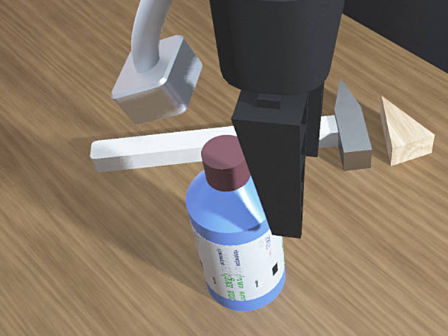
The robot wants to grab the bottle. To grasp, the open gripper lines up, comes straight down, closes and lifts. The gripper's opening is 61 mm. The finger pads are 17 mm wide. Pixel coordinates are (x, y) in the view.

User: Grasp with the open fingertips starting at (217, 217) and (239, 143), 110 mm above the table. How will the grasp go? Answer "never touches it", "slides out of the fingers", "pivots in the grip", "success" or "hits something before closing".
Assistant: success
